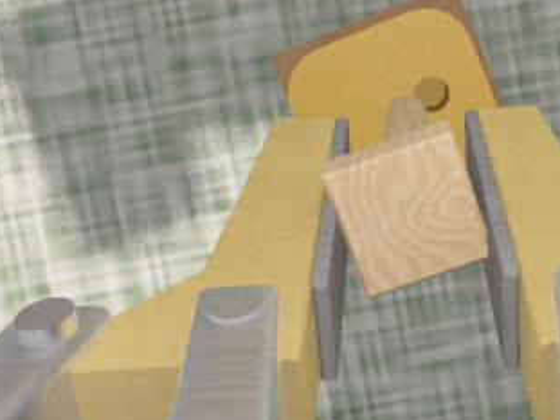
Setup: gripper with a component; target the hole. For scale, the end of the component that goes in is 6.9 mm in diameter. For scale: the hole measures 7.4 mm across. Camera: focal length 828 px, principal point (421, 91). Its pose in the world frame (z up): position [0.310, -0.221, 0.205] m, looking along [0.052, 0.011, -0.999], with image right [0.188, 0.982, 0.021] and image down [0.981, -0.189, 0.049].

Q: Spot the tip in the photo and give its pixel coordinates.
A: (406, 115)
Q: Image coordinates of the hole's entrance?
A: (431, 94)
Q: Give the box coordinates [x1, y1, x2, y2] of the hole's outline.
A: [413, 76, 449, 112]
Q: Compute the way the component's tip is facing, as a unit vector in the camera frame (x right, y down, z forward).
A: [-0.02, -0.17, 0.99]
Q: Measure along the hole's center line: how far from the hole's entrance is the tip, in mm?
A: Can't tell exactly from nearly end-on: roughly 24 to 42 mm. A look from the side would settle it.
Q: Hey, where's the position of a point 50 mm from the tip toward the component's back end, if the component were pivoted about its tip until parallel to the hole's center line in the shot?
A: (407, 150)
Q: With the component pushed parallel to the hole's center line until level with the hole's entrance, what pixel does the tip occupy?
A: (406, 104)
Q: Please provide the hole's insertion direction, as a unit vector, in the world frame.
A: [0.00, 0.00, -1.00]
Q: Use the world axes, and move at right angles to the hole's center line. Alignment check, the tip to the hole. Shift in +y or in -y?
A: +y
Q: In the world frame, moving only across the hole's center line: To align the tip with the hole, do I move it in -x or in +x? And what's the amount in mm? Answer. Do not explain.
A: -x, 1.0 mm
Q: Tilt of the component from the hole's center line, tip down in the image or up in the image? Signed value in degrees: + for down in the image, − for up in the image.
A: -7
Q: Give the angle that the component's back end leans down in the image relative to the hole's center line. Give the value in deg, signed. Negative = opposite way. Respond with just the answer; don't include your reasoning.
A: +7
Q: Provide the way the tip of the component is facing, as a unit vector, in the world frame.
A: [-0.12, 0.02, -0.99]
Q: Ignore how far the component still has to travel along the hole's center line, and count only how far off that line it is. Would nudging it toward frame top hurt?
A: No
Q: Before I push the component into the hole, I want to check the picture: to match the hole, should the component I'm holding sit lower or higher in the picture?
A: higher
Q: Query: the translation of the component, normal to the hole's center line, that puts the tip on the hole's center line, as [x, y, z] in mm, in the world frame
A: [-1.0, 5.5, 0.0]
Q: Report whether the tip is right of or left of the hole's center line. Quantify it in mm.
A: Left, 5.2 mm
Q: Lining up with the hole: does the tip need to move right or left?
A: Right
